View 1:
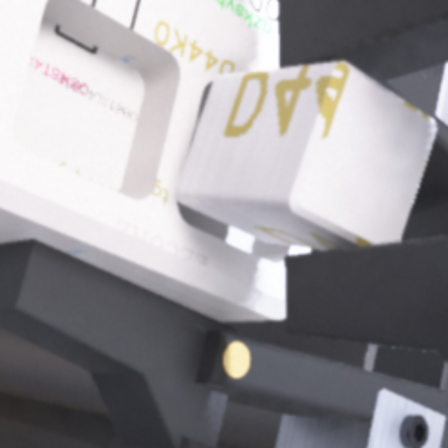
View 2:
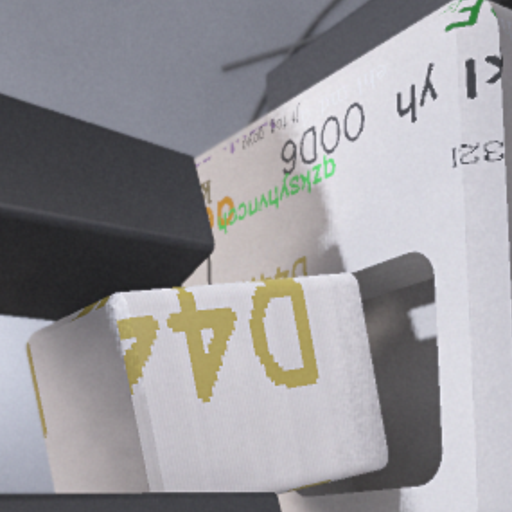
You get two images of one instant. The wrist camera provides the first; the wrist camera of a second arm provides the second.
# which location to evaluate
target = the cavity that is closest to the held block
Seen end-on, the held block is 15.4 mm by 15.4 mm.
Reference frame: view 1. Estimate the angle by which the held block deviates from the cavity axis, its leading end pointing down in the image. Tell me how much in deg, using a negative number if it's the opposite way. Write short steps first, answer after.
Leading end at [242, 161]
20 mm back along its center line: [357, 163]
If it were straight, that would be at [369, 130]
The difference has a component of 29.7 px down in the image
At about 10.03 px/mm, that's 29.7 / 10.03 = 3.0 mm
Its tail end leans asin(3.0 / 20) = 9° that way, so its leading end points up in the image
=> -9
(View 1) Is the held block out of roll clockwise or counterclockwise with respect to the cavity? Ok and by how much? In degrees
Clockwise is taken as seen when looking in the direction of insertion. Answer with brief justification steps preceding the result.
Across its leading end, its midline runs from [223, 217] to [261, 105]
Matched to the cavity, that would run from [223, 217] to [261, 105]
So it's rolled about 0°
=> 0°
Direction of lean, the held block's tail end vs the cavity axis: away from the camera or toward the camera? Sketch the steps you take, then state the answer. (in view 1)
Leading end at [242, 161]
20 mm back along its center line: [357, 163]
If it were straight, that would be at [369, 130]
The difference has a component of 14.9 px toward the camera
At about 6.74 px/mm, that's 14.9 / 6.74 = 2.2 mm
Its tail end leans asin(2.2 / 20) = 6° that way, so its leading end points away from the camera
=> toward
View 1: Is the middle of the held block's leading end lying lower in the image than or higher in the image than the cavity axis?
higher
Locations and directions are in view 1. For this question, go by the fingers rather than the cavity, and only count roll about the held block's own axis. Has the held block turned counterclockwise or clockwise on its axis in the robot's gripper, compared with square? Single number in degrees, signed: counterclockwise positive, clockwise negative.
-18
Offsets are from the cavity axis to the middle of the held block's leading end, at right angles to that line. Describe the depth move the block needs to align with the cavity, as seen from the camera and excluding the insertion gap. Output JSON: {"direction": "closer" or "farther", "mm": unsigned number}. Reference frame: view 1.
{"direction": "farther", "mm": 2.2}
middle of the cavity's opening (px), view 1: [247, 174]
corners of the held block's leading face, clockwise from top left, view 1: [216, 79], [304, 129], [267, 238], [176, 195]
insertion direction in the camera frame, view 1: [-0.62, 0.01, 0.79]
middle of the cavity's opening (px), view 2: [354, 382]
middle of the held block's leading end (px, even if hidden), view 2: [314, 384]
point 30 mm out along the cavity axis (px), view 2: [16, 353]
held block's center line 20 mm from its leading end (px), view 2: [108, 418]
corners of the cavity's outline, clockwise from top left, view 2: [280, 298], [433, 243], [444, 484], [289, 498]
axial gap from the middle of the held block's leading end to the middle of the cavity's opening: 2.0 mm
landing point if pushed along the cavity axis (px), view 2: [332, 385]
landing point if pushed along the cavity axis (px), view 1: [231, 164]
